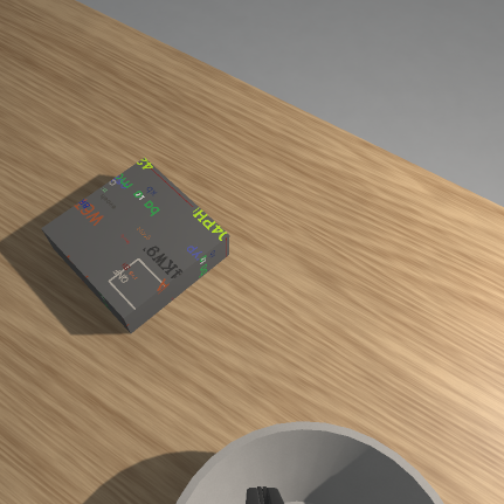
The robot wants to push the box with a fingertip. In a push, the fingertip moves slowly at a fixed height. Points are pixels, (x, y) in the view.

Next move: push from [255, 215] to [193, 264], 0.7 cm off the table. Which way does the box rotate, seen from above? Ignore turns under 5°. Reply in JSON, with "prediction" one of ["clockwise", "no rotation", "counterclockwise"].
{"prediction": "clockwise"}
